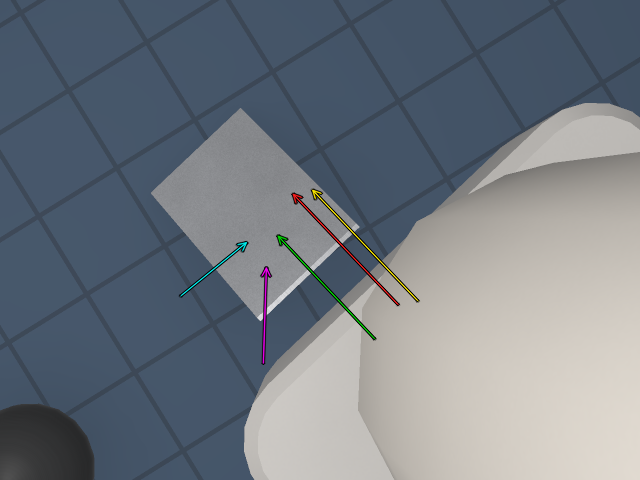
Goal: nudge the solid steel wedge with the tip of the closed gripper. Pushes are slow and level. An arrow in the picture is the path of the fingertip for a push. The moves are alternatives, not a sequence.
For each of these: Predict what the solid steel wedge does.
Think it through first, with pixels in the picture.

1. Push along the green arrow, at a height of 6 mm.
Center of mass: [268, 228]
Path: [374, 338] to [278, 236]
Looking along the push, its line passes 1 mm right of the center of mass.
That leaves almost no lever to turn it.
Answer: It slides along with almost no turn.

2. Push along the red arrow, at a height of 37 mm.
Center of mass: [268, 228]
Path: [398, 304] to [293, 194]
Looking along the push, its line passes 18 mm right of the center of mass.
Pushing on the right turns it counterclockwise.
Answer: It slides, and turns counterclockwise by about 25° (seen from above).

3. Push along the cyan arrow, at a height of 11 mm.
Center of mass: [268, 228]
Path: [180, 295] to [246, 242]
Looking along the push, its line passes 1 mm left of the center of mass.
That leaves almost no lever to turn it.
Answer: It slides along with almost no turn.
